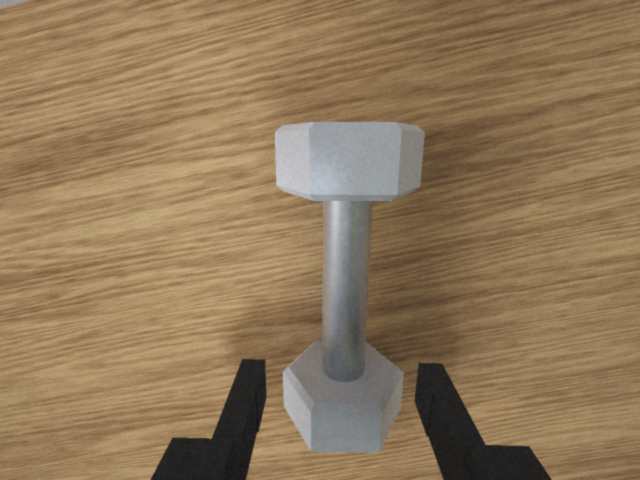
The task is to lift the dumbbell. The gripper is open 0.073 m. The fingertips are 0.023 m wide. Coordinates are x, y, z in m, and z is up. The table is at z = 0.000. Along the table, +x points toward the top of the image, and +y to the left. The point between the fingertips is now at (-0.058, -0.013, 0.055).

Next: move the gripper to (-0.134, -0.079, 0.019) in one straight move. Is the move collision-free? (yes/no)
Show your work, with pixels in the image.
Path of the gripper's tip: (341, 380) to (437, 441)
Height above the table: 0.055 m to 0.019 m
After 0.025 m, a finger hits the dumbbell at (298, 393).
Answer: no
